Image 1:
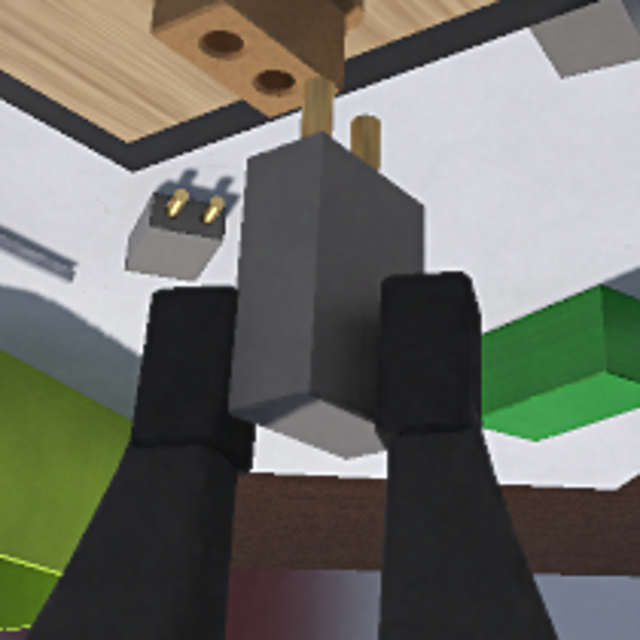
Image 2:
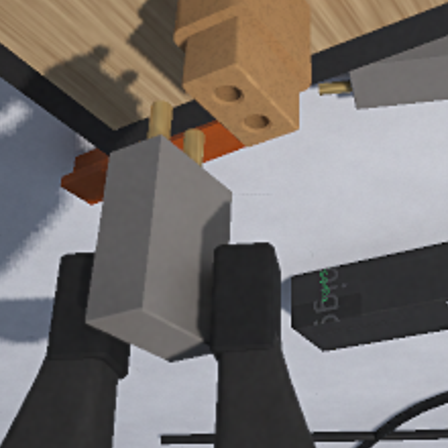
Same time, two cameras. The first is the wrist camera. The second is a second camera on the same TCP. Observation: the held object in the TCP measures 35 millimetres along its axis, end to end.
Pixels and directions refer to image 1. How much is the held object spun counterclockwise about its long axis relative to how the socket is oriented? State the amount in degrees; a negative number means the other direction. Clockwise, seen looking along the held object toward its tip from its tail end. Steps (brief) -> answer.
Across its tip, its midline runs from (331,109) to (355,100)
Matched to the socket, that would run from (331,109) to (355,100)
So it's rolled about 0°
Answer: 0
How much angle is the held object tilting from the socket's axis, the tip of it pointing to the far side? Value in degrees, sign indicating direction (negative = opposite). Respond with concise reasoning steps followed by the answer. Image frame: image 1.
Tip at (343,104)
30 mm back along its center line: (331,379)
If it were straight, that would be at (332,381)
The difference has a component of 1.3 px to the near side
At about 3.78 px/mm, that's 1.3 / 3.78 = 0.3 mm
Its tail end leans asin(0.3 / 30) = 1° that way, so its tip points to the far side
Answer: 1
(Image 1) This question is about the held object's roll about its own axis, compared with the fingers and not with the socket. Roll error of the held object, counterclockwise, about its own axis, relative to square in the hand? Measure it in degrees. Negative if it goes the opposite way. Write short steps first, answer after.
Across its tip, its midline runs from (331,109) to (355,100)
Square in the fingers, that would run from (328,105) to (357,103)
So it's rolled about 24° counterclockwise
Answer: 24
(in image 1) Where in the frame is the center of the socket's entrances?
(250,65)
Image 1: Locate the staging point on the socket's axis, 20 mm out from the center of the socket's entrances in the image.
(235,239)
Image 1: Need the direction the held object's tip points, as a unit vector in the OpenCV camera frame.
[-0.04, -0.88, 0.47]
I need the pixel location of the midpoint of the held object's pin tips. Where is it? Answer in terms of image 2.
(178,121)
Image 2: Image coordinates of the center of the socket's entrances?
(242,110)
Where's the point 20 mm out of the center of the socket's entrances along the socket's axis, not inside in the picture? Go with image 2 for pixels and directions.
(236,220)
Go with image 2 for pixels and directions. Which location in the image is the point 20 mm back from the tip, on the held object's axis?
(167,238)
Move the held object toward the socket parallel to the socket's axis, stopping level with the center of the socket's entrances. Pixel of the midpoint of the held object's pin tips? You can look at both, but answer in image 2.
(180,101)
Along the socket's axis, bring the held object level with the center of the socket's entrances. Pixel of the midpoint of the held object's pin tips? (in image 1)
(344,74)
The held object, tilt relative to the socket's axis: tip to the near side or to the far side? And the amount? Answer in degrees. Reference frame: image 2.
1° to the near side
